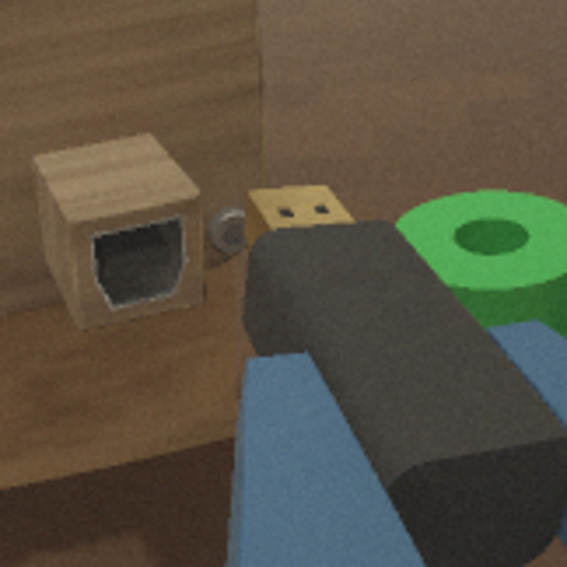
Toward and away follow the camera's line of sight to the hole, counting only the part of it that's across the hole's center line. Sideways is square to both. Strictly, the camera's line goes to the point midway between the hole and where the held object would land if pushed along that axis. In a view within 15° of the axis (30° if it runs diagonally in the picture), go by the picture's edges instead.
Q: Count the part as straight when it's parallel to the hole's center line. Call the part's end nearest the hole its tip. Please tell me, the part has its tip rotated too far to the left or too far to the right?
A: Too far to the right.

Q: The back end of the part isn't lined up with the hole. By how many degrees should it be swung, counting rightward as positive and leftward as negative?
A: +6°

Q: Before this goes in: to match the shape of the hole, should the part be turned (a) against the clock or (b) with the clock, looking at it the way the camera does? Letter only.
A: a

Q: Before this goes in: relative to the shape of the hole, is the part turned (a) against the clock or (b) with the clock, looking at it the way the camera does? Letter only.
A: b

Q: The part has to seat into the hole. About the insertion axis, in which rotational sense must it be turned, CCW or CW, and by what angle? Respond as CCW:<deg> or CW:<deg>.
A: CCW:7

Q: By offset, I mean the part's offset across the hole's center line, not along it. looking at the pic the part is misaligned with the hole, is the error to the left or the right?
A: to the right
